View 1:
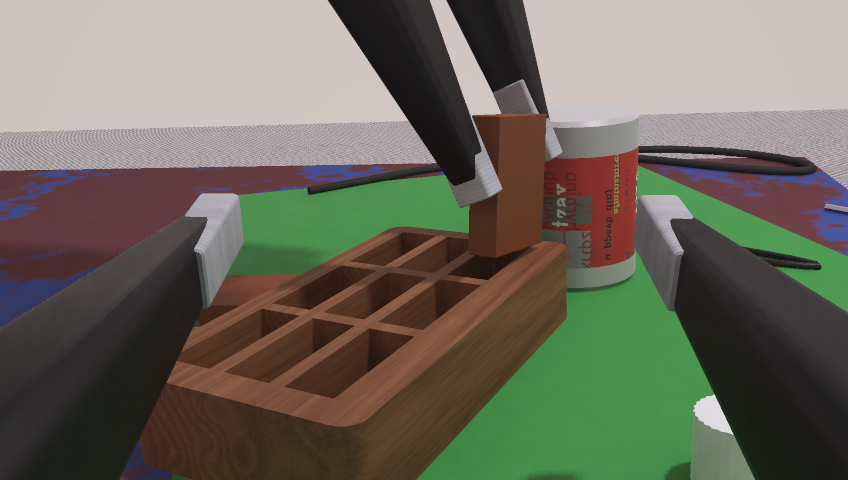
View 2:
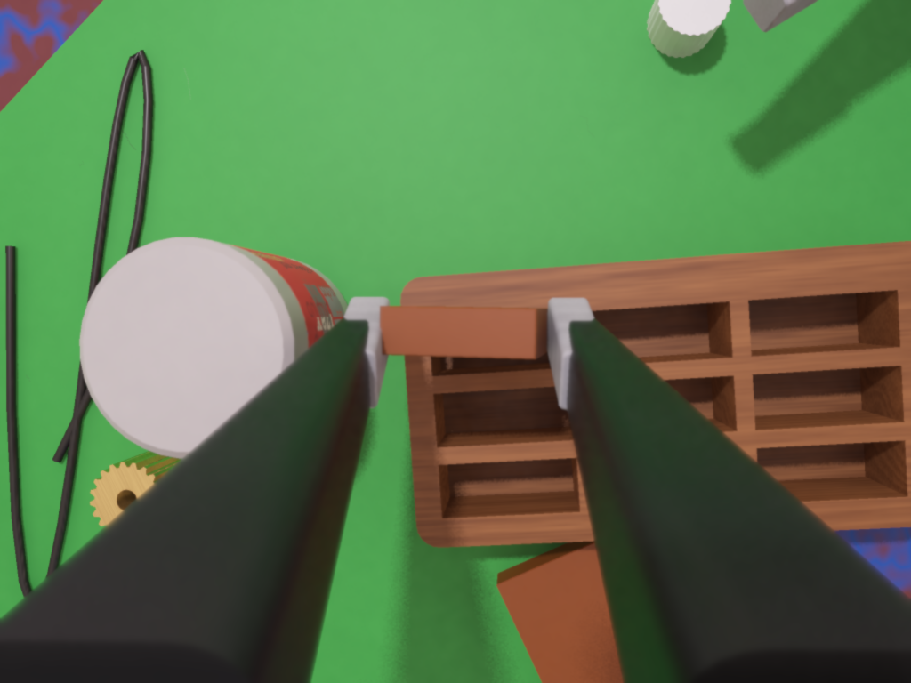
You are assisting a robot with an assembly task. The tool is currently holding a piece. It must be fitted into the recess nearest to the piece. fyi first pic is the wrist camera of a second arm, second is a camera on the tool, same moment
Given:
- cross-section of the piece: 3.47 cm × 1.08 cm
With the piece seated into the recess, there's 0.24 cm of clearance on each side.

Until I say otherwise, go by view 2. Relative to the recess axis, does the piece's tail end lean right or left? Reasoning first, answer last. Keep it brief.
Leading end at (491, 326)
30 mm back along its center line: (471, 329)
If it were straight, that would be at (487, 329)
The difference has a component of 16.1 px left
At about 4.19 px/mm, that's 16.1 / 4.19 = 3.8 mm
Its tail end leans asin(3.8 / 30) = 7° that way, so its leading end points right
Answer: Left

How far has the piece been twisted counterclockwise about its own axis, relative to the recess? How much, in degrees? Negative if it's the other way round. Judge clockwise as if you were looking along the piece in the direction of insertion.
-5

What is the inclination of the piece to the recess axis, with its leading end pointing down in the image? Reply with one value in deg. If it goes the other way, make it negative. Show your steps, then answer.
Leading end at (491, 326)
30 mm back along its center line: (471, 329)
If it were straight, that would be at (487, 329)
The difference has a component of 0.6 px down in the image
At about 4.19 px/mm, that's 0.6 / 4.19 = 0.1 mm
Its tail end leans asin(0.1 / 30) = 0° that way
Answer: 0

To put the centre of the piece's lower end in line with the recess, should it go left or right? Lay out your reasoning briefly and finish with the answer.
Leading end at (491, 326), recess at (499, 344)
Gap along the axis ≈ 4.4 mm
Pushed straight in, it lands at (492, 326)
Its miss has a component of 7.1 px left
Scale that way ≈ 3.54 px/mm
Offset = 7.1 / 3.54 = 2.0 mm
Answer: Right

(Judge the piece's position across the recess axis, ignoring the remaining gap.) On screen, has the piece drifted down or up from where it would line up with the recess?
Up

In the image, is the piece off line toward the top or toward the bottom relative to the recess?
Toward the top
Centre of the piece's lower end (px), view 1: (506, 248)
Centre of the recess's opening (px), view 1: (491, 259)
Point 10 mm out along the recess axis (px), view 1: (490, 233)
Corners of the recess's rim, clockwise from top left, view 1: (446, 274), (494, 242), (531, 246), (487, 280)
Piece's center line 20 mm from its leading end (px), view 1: (507, 193)
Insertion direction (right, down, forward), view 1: [0.06, 0.95, 0.30]
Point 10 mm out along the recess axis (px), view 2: (498, 346)
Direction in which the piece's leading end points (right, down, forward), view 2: [0.21, -0.04, 0.98]
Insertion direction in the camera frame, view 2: [0.08, -0.04, 1.00]
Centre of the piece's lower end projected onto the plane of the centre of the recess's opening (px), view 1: (506, 260)
